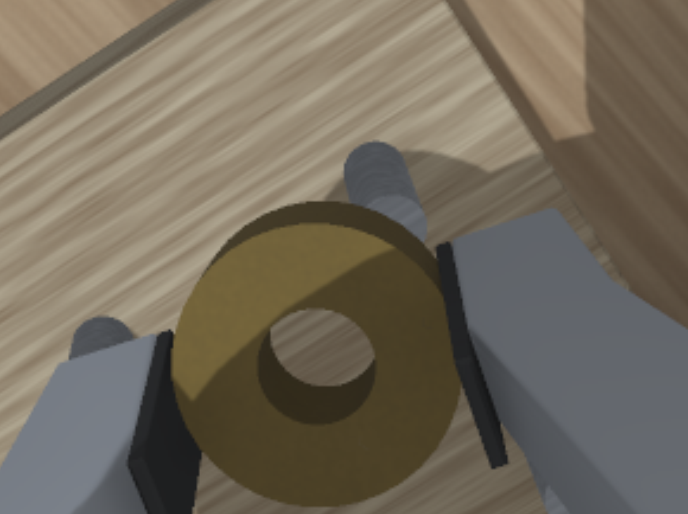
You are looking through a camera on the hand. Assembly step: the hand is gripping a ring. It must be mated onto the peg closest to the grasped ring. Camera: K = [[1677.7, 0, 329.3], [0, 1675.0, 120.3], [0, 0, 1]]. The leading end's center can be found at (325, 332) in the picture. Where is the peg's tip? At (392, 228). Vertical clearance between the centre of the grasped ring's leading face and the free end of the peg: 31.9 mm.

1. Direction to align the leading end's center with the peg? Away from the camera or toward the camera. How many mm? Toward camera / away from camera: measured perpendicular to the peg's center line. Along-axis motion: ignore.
away, 3.4 mm

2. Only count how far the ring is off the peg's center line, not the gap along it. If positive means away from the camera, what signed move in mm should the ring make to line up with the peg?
+3.4 mm

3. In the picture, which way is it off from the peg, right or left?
left

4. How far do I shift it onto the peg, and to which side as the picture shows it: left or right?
8.9 mm to the right

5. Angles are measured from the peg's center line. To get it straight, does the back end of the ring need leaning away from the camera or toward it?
Away from the camera

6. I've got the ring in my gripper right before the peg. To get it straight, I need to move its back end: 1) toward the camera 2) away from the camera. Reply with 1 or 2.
2

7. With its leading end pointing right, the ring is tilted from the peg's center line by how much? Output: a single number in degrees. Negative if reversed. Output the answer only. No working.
+5

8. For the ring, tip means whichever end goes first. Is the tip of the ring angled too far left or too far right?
Too far right

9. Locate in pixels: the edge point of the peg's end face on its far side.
(399, 260)

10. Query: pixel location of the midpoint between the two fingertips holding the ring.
(319, 333)

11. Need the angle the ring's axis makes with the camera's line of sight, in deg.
15 degrees

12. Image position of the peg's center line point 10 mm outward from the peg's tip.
(402, 260)

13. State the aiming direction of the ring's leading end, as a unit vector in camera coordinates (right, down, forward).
[0.06, -0.12, 0.99]

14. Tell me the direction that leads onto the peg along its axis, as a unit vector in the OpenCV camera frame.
[-0.07, -0.27, 0.96]

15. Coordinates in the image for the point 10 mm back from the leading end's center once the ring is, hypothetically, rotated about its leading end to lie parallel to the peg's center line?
(332, 378)

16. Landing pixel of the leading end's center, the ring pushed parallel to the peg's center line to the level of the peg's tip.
(306, 218)
